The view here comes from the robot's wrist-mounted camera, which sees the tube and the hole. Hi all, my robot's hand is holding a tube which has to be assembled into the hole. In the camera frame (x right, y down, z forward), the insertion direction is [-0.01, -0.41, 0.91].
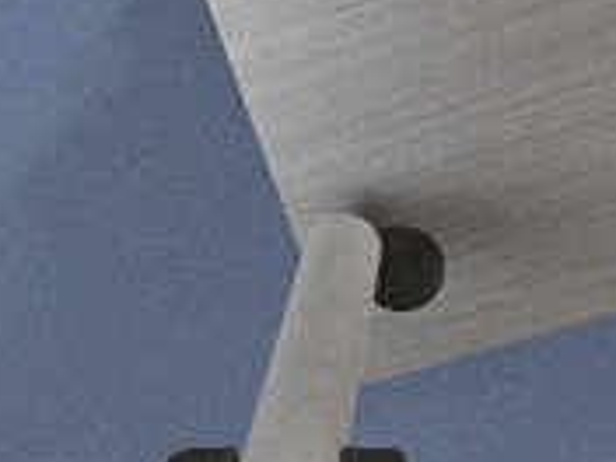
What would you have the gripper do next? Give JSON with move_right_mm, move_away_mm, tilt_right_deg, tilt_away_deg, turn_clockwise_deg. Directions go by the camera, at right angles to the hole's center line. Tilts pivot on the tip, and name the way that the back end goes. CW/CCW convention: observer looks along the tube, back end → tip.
{"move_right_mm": 7.8, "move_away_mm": 3.4, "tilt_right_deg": -1, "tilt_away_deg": -7, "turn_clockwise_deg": 0}

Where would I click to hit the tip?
(343, 247)

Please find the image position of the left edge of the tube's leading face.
(307, 239)

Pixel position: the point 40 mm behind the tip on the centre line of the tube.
(306, 410)

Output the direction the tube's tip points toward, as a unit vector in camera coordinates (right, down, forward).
[0.00, -0.52, 0.85]

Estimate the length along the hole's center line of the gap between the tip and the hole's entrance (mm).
7 mm

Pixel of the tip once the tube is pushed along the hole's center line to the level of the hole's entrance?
(348, 231)

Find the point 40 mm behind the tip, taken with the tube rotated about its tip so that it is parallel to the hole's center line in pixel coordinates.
(308, 364)
